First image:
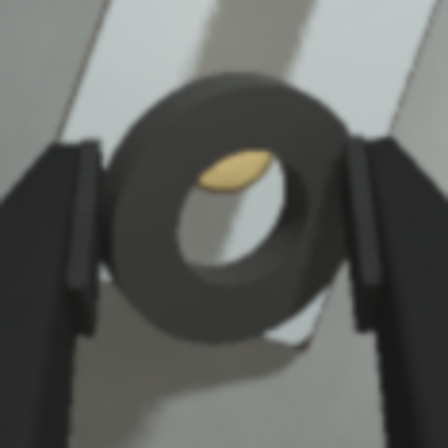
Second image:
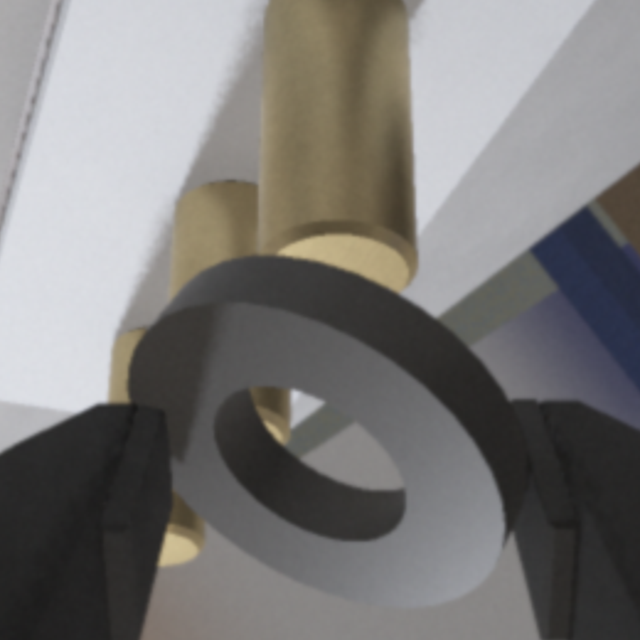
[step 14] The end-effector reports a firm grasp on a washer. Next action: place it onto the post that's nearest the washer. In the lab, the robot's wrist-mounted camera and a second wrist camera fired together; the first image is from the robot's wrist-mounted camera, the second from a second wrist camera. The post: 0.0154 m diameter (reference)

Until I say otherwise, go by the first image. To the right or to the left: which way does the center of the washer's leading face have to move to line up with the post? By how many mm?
0 mm
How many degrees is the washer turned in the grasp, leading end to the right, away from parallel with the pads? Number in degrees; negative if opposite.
-26
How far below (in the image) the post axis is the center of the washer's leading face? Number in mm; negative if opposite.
6
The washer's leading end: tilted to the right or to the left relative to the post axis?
Left
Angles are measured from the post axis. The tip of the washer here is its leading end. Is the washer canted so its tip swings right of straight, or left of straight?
Left
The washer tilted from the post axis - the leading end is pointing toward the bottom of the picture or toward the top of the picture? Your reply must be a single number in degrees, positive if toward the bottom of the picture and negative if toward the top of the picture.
-13
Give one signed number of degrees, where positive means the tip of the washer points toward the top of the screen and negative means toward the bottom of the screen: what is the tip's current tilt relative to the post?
13
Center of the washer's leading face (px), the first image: (222, 201)
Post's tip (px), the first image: (223, 141)
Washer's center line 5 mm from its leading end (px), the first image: (240, 216)
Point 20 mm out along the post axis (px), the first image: (223, 158)
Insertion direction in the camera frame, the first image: [-0.01, 0.02, 1.00]
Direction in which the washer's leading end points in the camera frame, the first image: [-0.45, -0.21, 0.87]
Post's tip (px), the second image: (337, 275)
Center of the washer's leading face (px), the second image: (341, 416)
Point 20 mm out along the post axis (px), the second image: (338, 467)
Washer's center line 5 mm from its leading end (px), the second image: (314, 456)
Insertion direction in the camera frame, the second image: [-0.02, -0.88, 0.47]
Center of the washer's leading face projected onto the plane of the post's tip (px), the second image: (340, 240)
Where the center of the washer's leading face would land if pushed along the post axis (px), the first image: (222, 182)
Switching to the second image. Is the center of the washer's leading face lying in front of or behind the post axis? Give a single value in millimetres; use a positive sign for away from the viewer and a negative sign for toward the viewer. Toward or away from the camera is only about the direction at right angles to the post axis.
-6
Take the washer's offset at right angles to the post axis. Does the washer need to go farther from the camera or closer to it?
Farther from the camera, by 6 mm.
